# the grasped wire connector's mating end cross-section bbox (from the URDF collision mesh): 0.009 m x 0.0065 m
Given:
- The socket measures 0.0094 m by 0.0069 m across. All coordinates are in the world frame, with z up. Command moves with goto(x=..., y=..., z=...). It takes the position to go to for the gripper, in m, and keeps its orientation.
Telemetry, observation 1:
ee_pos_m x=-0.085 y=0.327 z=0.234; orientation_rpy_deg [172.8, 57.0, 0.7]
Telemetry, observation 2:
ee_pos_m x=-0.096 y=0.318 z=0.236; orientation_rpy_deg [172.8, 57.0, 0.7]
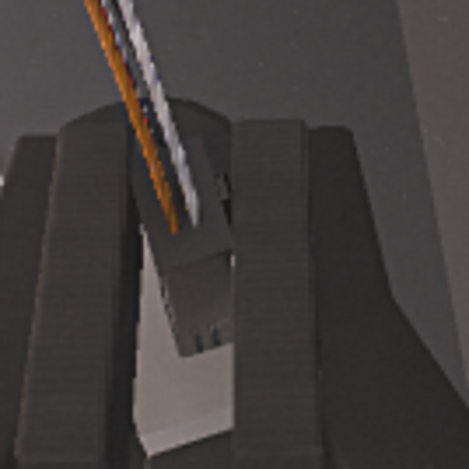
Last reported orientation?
[172.8, 57.0, 0.7]
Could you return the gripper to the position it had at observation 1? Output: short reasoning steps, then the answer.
Now at x=-0.096 y=0.318 z=0.236
Move by x=0.011 y=0.009 z=-0.002
x: -0.096 + 0.011 = -0.085
y: 0.318 + 0.009 = 0.327
z: 0.236 - 0.002 = 0.234
=> goto(x=-0.085, y=0.327, z=0.234)
